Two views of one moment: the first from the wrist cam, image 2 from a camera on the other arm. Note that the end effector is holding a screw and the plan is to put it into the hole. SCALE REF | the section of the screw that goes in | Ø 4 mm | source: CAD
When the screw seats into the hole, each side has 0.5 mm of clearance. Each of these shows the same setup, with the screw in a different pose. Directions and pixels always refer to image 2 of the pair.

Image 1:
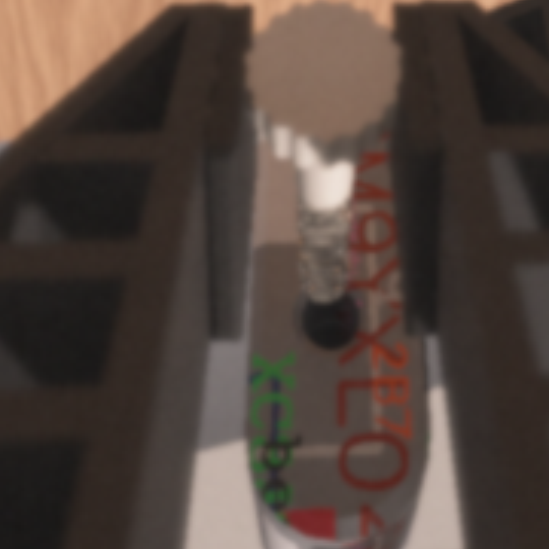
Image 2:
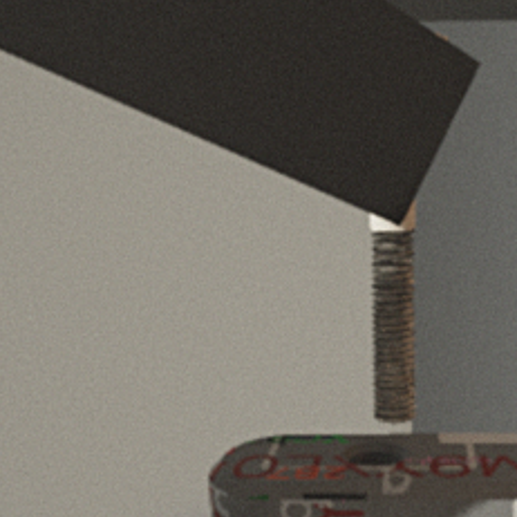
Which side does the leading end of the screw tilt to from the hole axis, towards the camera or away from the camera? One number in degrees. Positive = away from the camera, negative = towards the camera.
0
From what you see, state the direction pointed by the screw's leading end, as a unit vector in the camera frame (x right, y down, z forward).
[0.00, 0.97, 0.22]

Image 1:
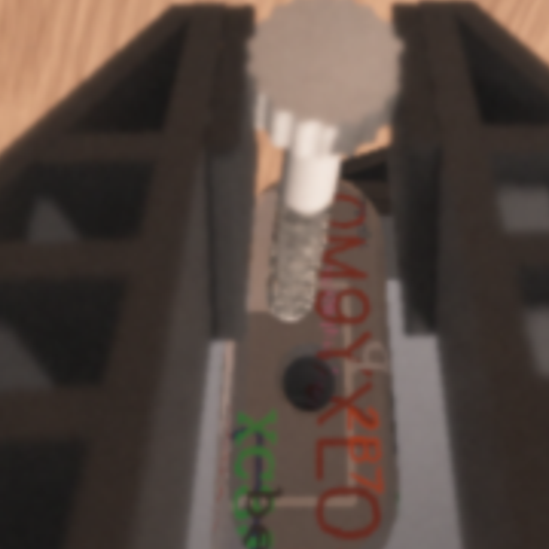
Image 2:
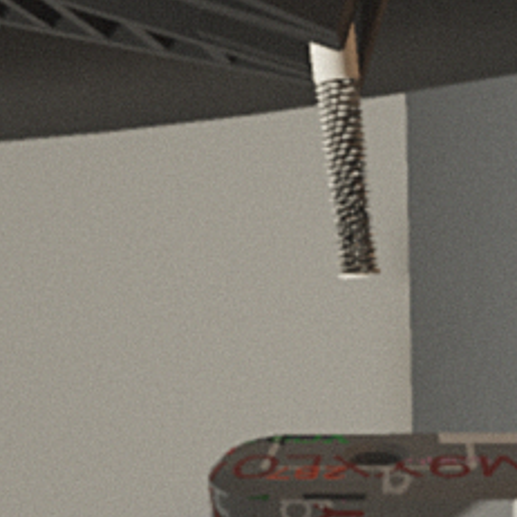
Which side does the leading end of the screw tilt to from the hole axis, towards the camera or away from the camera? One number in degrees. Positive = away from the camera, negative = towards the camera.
-3
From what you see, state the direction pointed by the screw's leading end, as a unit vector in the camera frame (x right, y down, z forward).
[0.10, 0.98, 0.18]

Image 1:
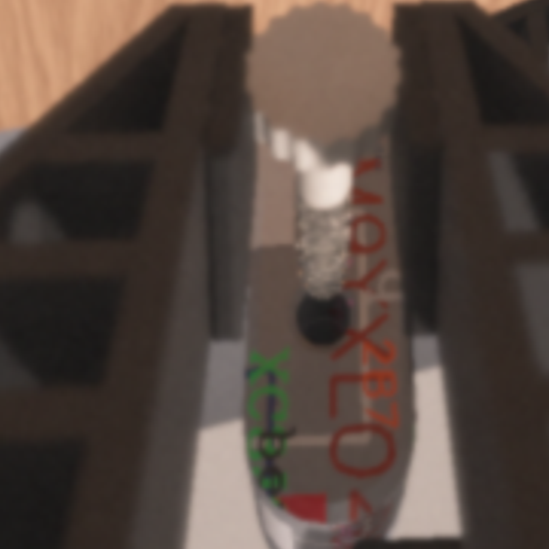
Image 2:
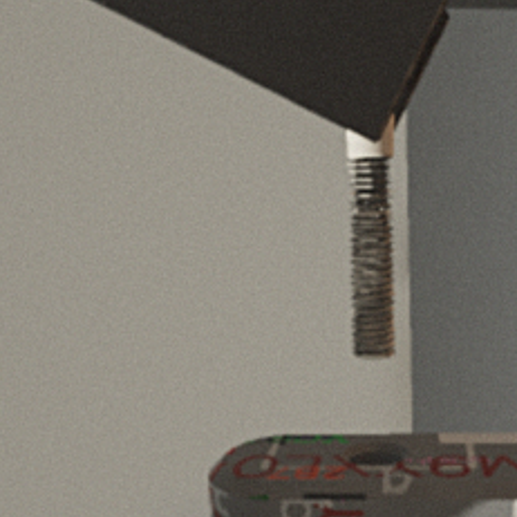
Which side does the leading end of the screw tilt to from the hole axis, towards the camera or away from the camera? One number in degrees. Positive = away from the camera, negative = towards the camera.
0
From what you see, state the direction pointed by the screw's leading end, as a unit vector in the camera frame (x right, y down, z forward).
[0.00, 0.97, 0.22]

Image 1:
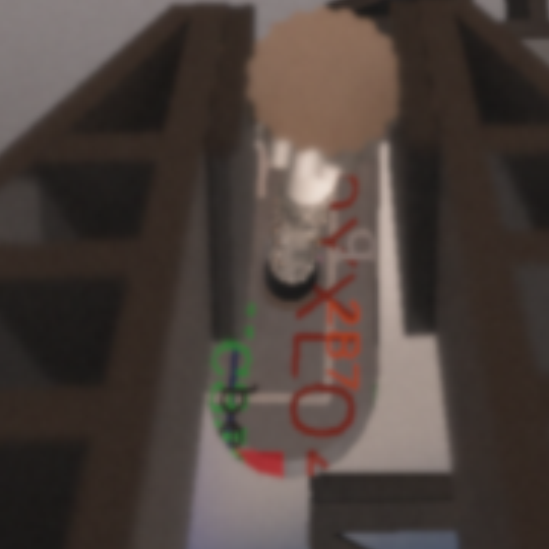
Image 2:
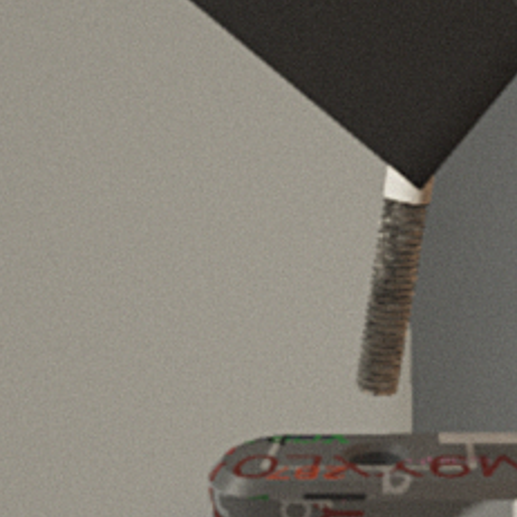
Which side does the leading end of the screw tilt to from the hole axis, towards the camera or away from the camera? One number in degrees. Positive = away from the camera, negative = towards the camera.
6
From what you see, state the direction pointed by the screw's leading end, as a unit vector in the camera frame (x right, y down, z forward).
[-0.17, 0.94, 0.30]

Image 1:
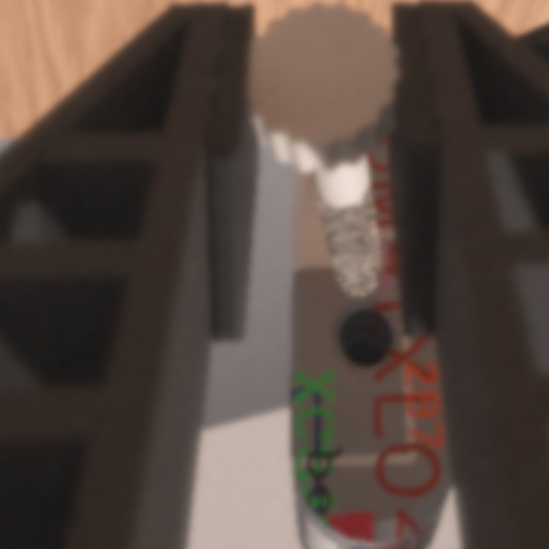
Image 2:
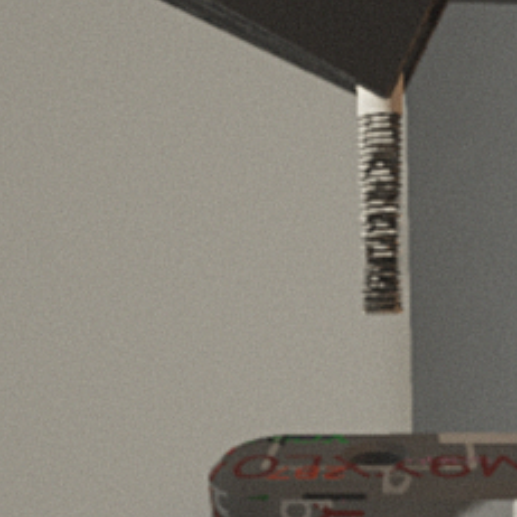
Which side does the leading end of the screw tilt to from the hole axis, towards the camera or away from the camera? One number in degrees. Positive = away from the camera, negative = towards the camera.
-5
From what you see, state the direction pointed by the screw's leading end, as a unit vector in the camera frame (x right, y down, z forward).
[0.01, 0.99, 0.13]

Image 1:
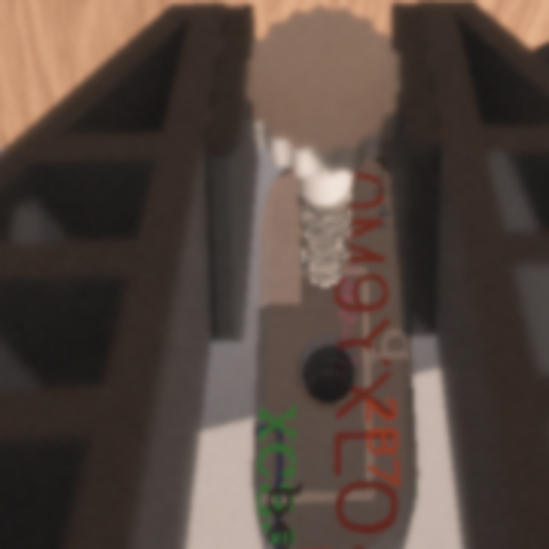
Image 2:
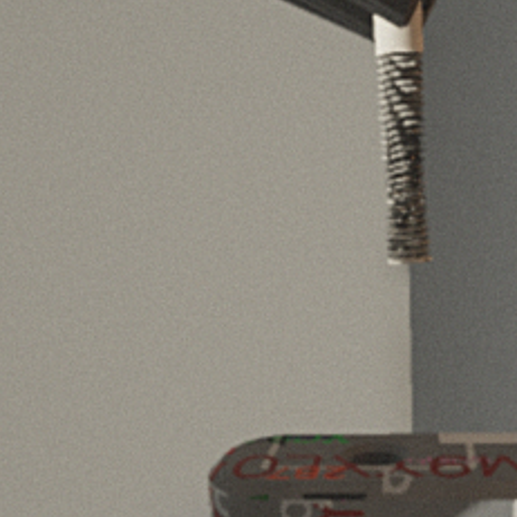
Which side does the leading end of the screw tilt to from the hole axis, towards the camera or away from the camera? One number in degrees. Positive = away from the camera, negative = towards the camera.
0
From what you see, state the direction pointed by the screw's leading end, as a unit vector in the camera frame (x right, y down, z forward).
[0.05, 0.97, 0.22]
